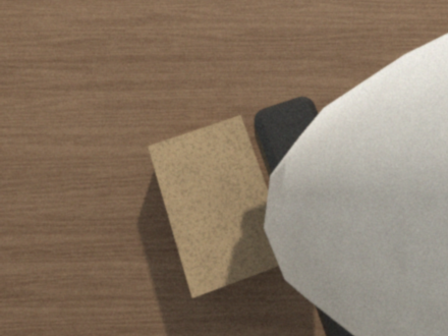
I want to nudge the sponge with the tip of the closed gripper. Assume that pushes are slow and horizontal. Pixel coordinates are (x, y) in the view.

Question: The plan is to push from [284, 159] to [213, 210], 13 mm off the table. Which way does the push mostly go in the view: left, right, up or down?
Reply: left

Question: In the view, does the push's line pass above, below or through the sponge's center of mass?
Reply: Through it

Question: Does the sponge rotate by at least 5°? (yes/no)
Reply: no
